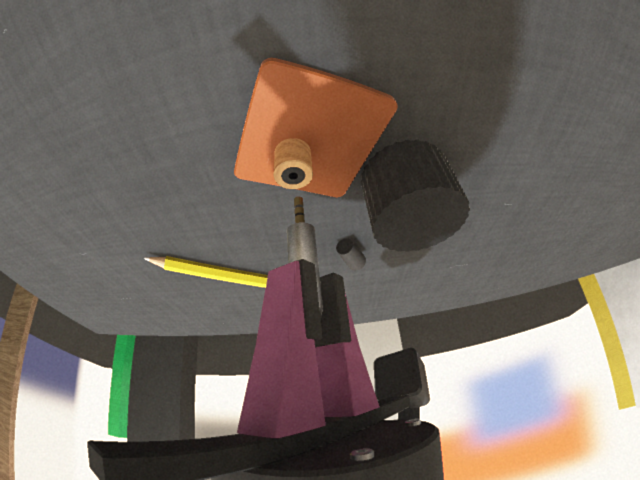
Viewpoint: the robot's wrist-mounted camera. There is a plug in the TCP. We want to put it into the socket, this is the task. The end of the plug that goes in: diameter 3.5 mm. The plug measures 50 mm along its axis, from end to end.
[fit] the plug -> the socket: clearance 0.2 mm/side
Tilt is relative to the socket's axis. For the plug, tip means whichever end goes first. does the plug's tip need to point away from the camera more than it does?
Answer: yes
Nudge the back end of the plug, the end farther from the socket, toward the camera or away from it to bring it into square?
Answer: Toward the camera
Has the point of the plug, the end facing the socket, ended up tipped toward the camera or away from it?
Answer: Toward the camera
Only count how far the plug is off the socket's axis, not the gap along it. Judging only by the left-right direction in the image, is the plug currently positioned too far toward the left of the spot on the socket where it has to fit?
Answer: No
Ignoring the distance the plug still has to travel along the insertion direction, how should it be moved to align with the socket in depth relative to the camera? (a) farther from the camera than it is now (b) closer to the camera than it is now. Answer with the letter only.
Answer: b
